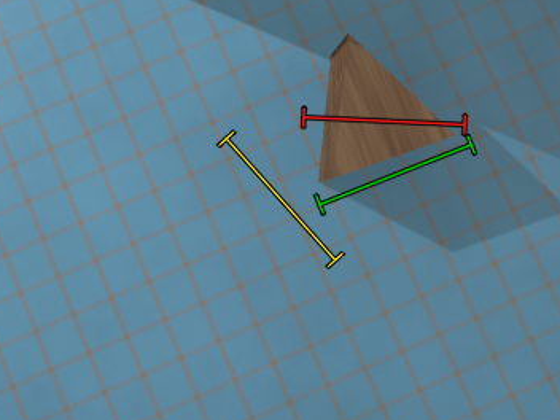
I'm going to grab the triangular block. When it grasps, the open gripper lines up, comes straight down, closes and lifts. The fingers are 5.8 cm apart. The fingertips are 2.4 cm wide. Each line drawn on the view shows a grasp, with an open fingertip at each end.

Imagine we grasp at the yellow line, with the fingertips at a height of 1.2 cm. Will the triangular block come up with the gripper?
No.
